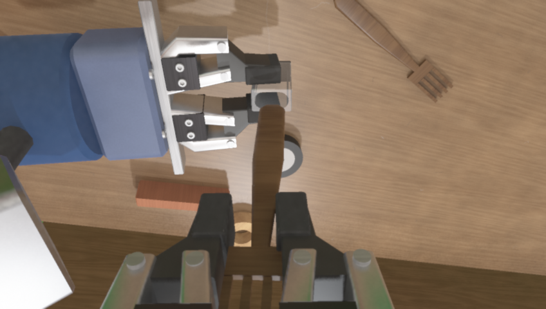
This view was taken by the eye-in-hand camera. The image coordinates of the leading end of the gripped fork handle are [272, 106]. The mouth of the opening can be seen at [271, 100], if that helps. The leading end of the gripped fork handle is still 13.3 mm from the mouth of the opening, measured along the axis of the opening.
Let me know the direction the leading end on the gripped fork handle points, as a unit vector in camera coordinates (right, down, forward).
[0.04, -0.58, 0.81]

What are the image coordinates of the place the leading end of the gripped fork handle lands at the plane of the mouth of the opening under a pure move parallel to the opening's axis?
[273, 94]

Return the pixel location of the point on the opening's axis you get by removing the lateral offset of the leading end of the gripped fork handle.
[270, 113]

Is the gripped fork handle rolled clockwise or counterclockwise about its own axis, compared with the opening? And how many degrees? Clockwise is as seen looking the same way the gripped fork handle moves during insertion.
0°

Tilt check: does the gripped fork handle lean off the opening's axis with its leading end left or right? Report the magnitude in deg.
1° right

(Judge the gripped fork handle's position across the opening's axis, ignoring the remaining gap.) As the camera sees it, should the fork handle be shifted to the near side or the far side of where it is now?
the far side

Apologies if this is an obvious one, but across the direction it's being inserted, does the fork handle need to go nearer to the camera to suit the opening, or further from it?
further
